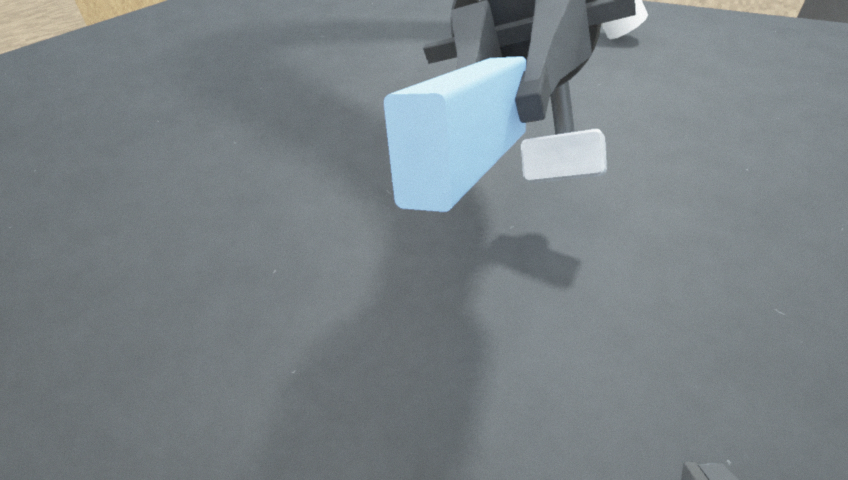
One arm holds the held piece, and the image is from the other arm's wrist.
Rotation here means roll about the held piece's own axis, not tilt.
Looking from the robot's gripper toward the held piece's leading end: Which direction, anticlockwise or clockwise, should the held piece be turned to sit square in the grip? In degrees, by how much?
9 deg clockwise
